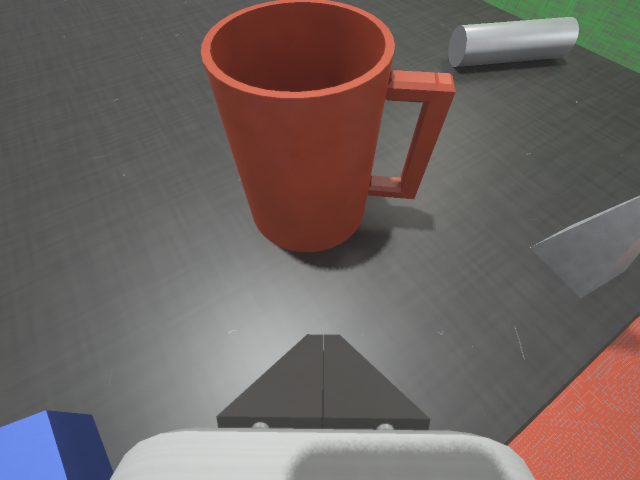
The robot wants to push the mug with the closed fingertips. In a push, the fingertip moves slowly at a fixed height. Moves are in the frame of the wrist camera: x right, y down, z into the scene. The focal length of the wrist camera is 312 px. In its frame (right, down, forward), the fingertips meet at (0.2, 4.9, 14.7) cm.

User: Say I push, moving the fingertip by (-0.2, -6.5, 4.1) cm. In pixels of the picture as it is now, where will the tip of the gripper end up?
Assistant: (319, 214)

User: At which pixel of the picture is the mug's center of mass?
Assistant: (316, 153)

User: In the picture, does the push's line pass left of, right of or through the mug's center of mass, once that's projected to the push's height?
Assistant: Through it

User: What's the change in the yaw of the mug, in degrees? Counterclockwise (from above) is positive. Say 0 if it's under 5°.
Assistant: 0
